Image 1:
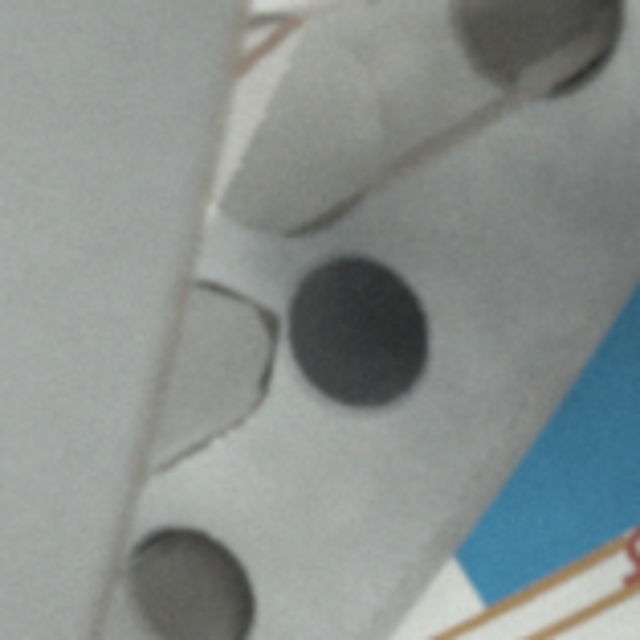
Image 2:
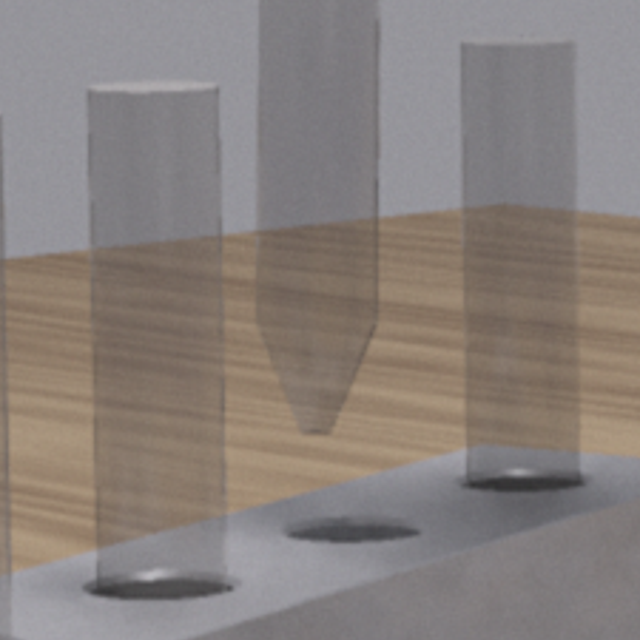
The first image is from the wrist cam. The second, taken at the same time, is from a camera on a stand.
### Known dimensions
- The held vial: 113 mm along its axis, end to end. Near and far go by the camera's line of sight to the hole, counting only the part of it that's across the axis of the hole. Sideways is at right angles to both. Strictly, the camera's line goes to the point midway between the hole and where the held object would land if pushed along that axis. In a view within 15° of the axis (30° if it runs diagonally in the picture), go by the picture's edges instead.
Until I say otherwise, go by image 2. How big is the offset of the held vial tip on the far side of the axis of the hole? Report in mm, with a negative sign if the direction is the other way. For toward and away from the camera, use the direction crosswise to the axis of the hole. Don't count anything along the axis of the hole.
4.9

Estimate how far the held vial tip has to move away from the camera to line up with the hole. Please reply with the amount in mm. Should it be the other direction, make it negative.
-4.9

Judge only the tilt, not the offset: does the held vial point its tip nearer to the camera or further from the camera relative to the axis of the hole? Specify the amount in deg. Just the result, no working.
nearer, 4 deg

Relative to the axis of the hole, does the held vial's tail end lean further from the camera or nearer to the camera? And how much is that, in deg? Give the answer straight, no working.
further, 4 deg

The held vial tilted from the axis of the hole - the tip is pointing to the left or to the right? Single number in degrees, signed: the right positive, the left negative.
-1
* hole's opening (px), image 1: (353, 336)
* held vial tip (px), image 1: (264, 324)
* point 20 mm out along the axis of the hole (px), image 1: (274, 394)
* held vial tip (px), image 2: (315, 432)
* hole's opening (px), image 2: (354, 529)
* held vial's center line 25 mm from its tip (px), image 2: (317, 245)
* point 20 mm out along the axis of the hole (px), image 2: (352, 379)
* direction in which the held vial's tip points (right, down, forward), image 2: [-0.01, 1.00, 0.01]
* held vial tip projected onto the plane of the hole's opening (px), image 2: (317, 523)
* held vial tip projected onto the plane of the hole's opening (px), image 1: (312, 293)
